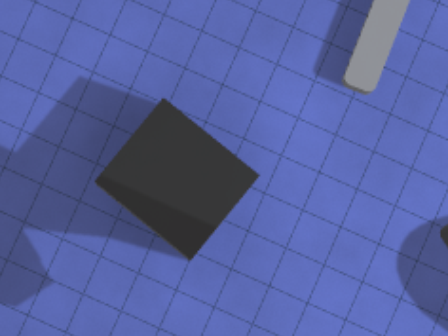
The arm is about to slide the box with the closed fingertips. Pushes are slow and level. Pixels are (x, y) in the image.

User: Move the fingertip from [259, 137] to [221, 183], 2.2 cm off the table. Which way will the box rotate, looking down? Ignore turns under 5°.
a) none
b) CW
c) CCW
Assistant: b
